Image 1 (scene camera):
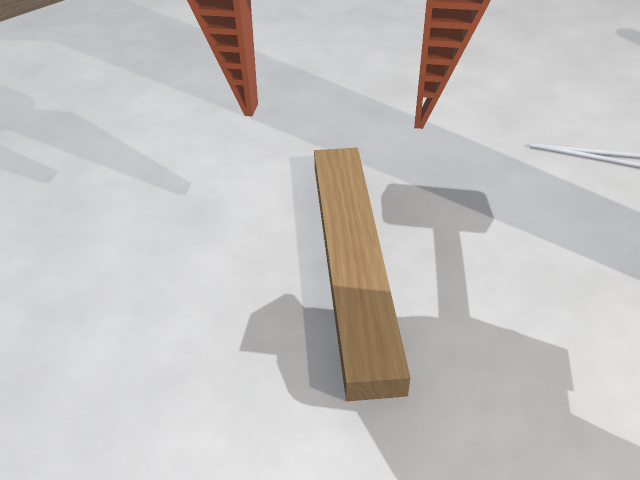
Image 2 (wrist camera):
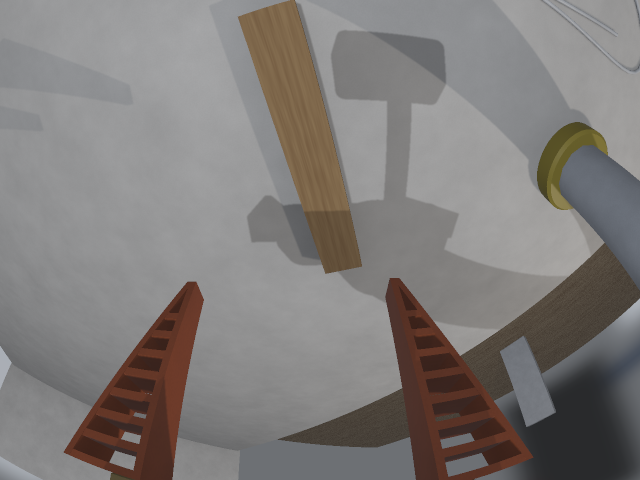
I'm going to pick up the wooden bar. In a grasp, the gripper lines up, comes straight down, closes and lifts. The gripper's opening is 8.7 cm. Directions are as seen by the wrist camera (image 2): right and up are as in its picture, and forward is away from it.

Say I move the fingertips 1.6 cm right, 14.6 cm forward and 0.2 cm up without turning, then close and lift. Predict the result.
It's held firmly, and lifts cleanly.

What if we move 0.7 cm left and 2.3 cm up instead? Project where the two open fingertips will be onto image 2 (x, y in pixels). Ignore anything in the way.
(186, 240) and (373, 236)

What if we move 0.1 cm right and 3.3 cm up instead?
(200, 219) and (389, 215)
